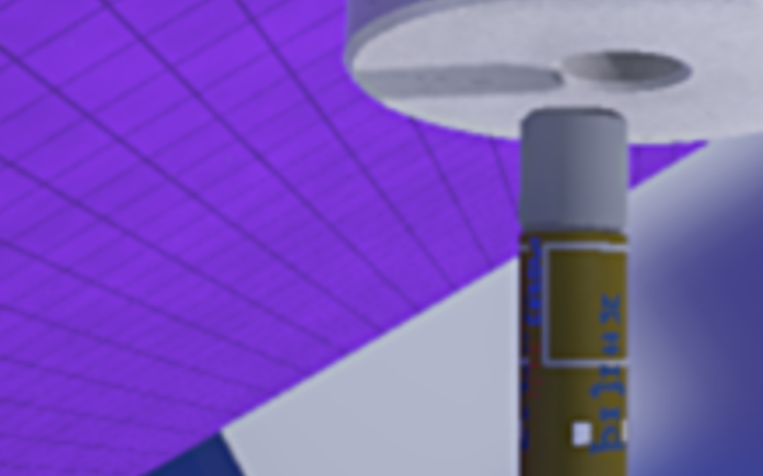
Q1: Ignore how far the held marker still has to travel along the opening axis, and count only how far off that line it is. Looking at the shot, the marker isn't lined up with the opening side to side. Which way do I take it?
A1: Right
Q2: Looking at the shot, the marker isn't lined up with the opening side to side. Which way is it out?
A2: Left
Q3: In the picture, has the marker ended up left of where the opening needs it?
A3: Yes
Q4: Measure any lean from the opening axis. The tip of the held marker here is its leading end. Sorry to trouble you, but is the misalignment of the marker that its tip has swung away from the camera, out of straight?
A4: No
